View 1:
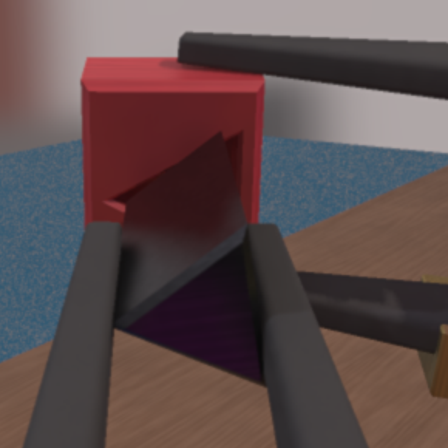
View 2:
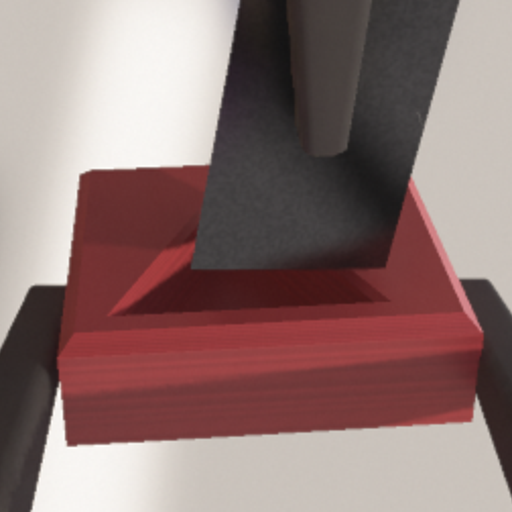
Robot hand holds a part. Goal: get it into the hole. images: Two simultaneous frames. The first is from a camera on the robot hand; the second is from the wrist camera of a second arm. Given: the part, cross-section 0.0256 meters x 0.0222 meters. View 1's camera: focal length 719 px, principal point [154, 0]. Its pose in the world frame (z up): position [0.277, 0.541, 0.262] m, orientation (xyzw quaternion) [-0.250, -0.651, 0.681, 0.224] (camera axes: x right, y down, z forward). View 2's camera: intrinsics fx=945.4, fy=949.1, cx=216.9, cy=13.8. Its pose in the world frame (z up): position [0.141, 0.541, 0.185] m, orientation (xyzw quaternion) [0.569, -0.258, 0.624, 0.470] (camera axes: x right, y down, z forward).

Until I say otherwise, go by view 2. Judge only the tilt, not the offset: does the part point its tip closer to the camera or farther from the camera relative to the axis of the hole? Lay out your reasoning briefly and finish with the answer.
Tip at [273, 240]
10 mm back along its center line: [287, 175]
If it were straight, that would be at [274, 175]
The difference has a component of 1.2 px farther from the camera
At about 4.37 px/mm, that's 1.2 / 4.37 = 0.3 mm
Its tail end leans asin(0.3 / 10) = 2° that way, so its tip points closer to the camera
Answer: closer
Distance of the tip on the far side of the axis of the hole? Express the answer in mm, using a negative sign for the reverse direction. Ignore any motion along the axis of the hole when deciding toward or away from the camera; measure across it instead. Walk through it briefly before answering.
View 2: tip at [273, 240], hole at [242, 256]
View 1: tip at [194, 190], hole at [194, 202]
Let g be the gap along the axis, d the offset away from view 2's camera, and s the offset to the right in view 2
s ≈ 4.1 mm
In view 2 it looks 2.1 mm out along the axis: 0.79 g + 0.61 d - 0.01 s = 2.1
In view 1 it looks 0.2 mm across the axis (right is positive): -0.98 d + 0.21 s = 0.2
Solving: g = 2.2 mm, d = 0.7 mm
Answer: 0.7
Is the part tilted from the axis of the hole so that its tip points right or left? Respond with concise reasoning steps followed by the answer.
Tip at [273, 240]
10 mm back along its center line: [287, 175]
If it were straight, that would be at [274, 175]
The difference has a component of 13.2 px right
At about 7.86 px/mm, that's 13.2 / 7.86 = 1.7 mm
Its tail end leans asin(1.7 / 10) = 10° that way, so its tip points left
Answer: left
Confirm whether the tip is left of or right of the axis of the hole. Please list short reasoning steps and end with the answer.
Tip at [273, 240], hole at [242, 256]
Gap along the axis ≈ 2.3 mm
Pushed straight in, it lands at [273, 254]
Its miss has a component of 30.7 px right
Scale that way ≈ 7.57 px/mm
Offset = 30.7 / 7.57 = 4.1 mm
Answer: right
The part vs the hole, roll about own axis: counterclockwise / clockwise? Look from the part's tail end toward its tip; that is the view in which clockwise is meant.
counterclockwise
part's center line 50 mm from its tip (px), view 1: [208, 315]
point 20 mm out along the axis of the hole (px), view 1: [199, 257]
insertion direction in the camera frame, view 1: [0.01, -0.26, 0.96]
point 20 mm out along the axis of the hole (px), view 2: [242, 124]
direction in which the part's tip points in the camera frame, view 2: [-0.16, 0.91, 0.38]
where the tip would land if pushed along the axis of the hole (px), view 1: [193, 185]
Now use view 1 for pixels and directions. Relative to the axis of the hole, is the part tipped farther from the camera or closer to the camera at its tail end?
closer
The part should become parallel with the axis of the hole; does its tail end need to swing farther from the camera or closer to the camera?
farther
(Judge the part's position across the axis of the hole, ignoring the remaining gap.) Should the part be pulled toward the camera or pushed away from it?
pushed
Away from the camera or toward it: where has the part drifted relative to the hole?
Toward it
